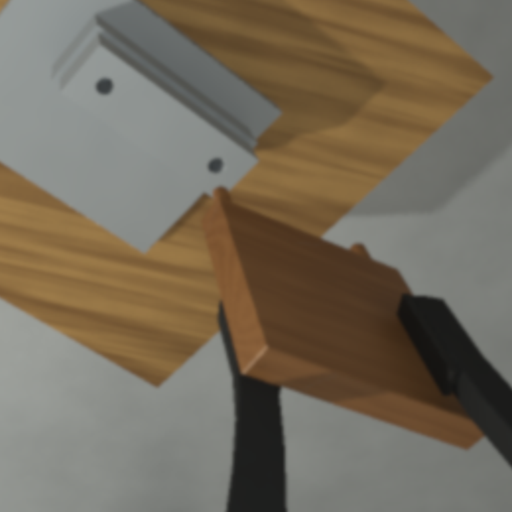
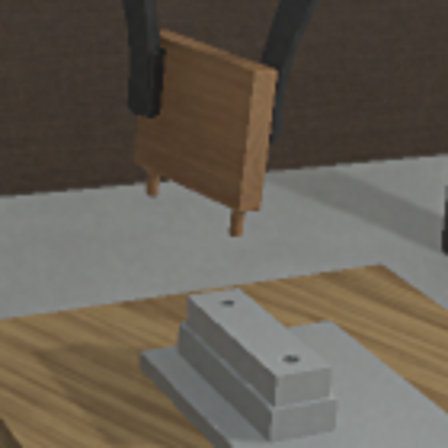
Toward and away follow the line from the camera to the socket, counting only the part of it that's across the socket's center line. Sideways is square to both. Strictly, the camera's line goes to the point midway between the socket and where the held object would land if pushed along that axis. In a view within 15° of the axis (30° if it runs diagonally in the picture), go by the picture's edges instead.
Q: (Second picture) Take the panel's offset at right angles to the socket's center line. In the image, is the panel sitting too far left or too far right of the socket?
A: Left
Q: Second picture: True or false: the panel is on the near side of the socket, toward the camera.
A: False
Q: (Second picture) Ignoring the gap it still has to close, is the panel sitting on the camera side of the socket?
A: No
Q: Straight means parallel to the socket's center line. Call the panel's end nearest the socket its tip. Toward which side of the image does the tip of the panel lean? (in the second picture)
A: Left
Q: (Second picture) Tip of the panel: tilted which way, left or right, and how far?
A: 3° to the left
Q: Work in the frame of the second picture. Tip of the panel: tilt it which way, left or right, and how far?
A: 3° to the right
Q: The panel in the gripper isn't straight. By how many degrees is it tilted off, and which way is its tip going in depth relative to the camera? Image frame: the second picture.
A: 4°, tip toward the camera
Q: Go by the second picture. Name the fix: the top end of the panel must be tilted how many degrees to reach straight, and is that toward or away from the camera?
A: 4 degrees toward the camera
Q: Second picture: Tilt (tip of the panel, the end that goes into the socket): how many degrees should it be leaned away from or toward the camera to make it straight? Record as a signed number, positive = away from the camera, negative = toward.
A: 4°
